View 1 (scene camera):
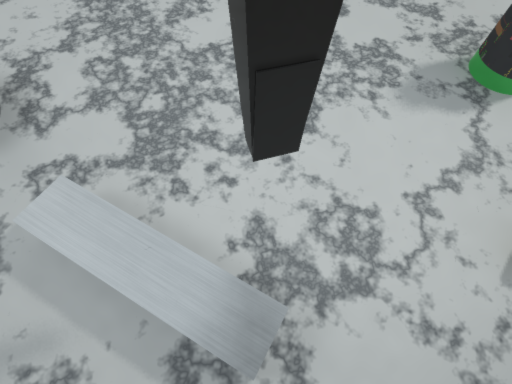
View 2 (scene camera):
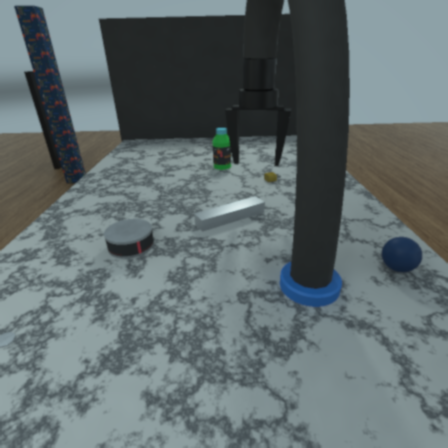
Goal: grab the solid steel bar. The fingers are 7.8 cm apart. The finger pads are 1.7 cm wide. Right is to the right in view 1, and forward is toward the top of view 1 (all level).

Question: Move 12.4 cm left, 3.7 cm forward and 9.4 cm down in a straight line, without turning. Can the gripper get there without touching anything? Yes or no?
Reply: No
